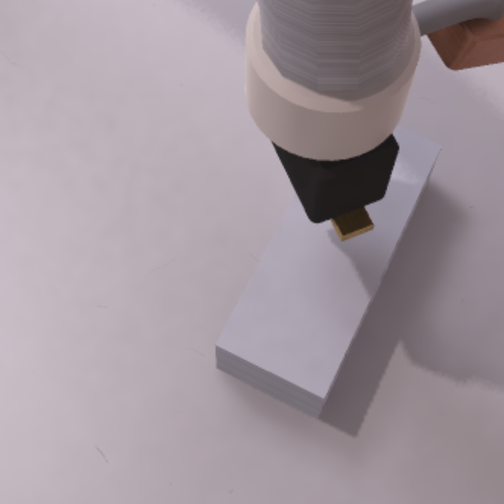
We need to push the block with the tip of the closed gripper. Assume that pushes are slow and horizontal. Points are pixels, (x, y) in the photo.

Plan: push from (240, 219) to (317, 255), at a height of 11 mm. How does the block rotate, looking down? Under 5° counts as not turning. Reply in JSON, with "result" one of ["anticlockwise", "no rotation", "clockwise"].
{"result": "no rotation"}

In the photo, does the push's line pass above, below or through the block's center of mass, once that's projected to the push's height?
Through it

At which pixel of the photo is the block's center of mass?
(331, 254)

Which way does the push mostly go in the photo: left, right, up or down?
right
